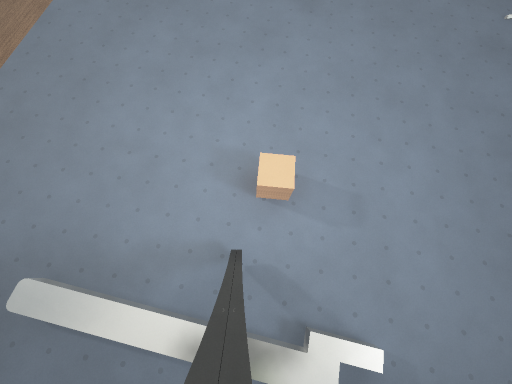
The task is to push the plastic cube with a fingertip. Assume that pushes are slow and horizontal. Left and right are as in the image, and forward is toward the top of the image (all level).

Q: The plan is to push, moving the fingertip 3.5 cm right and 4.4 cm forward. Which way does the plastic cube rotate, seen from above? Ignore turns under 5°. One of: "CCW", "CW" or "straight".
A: CCW
